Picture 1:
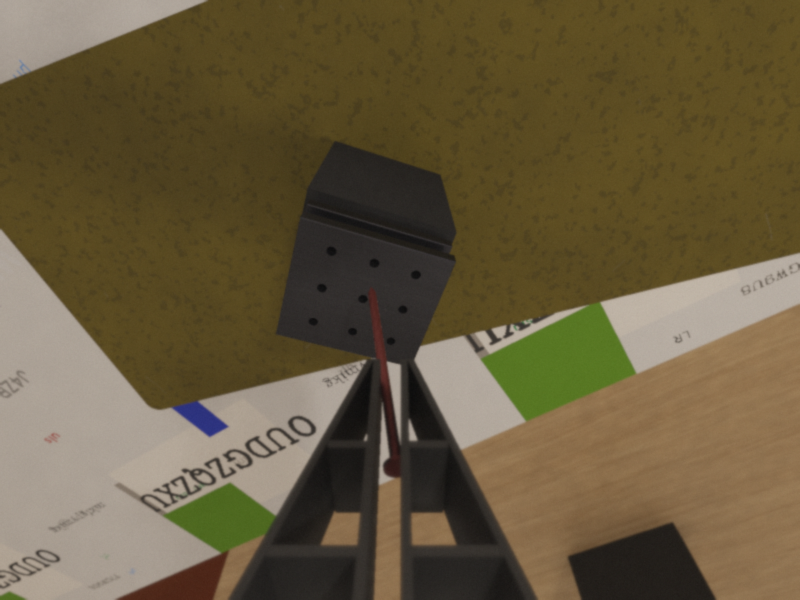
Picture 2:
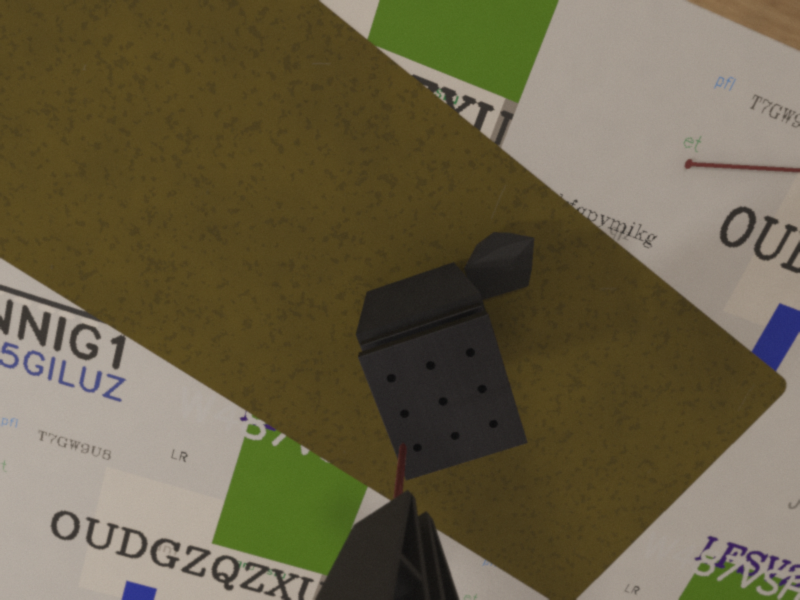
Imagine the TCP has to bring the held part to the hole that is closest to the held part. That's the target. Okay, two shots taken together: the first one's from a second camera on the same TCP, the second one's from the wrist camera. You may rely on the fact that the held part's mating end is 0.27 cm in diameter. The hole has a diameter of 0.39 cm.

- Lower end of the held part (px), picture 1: (371, 287)
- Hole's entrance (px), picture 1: (374, 263)
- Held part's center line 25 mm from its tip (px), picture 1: (377, 329)
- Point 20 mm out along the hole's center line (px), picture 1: (371, 288)
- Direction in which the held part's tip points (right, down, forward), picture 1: [-0.13, -0.52, 0.84]
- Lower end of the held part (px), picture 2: (403, 442)
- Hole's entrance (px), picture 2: (404, 413)
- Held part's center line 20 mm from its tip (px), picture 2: (400, 470)
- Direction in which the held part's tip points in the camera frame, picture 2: [0.05, -0.13, 0.99]
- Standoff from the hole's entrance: 21 mm
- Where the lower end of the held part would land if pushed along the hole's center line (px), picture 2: (402, 415)
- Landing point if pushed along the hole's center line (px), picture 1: (374, 260)

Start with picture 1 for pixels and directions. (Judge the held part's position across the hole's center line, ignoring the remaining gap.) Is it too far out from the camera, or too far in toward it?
Too far in toward the camera, 1 mm.

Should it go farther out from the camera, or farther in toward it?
Farther out from the camera, 1 mm.

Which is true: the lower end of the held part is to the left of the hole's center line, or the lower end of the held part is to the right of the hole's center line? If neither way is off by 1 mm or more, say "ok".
ok

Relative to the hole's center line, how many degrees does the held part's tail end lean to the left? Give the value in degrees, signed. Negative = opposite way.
-7.3
